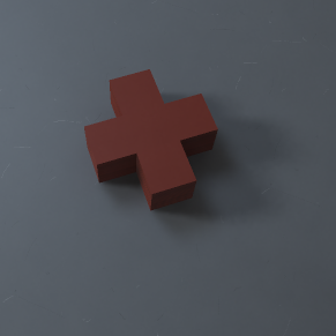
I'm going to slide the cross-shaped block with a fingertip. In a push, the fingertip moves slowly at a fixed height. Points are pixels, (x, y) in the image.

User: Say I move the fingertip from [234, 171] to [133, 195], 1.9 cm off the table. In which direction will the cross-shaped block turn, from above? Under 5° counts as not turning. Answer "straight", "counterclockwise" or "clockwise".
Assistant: clockwise
